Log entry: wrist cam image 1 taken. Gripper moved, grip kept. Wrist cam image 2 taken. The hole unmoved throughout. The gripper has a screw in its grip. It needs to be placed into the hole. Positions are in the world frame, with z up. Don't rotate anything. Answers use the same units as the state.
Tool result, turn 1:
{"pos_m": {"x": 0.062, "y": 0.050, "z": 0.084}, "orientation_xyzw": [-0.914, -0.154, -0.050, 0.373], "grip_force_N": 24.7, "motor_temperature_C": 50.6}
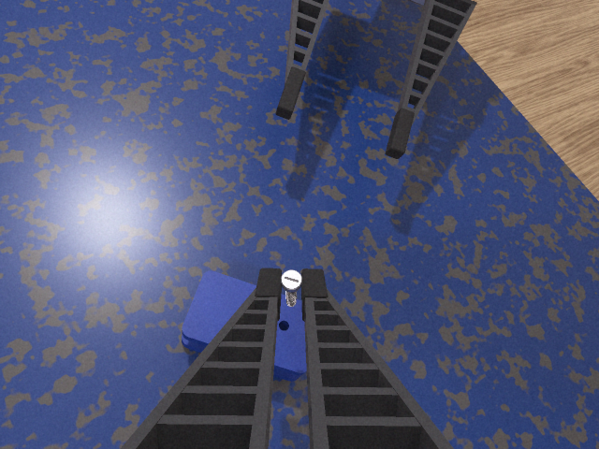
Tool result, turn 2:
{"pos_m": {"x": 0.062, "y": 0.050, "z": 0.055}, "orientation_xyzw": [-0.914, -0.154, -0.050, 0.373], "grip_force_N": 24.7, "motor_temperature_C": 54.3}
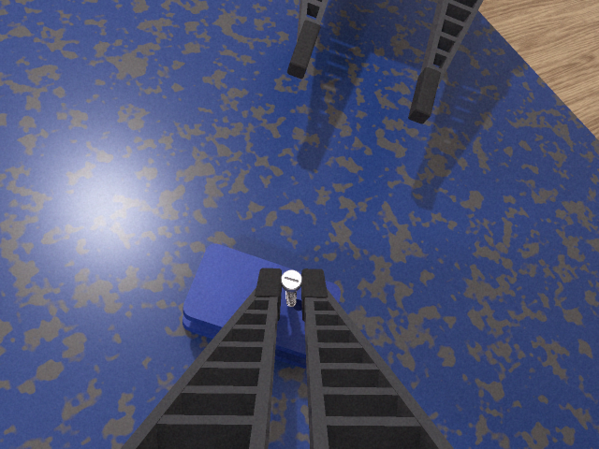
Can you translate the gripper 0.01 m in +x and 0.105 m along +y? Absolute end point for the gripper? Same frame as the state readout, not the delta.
{"x": 0.072, "y": 0.155, "z": 0.055}

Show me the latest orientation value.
[-0.914, -0.154, -0.050, 0.373]
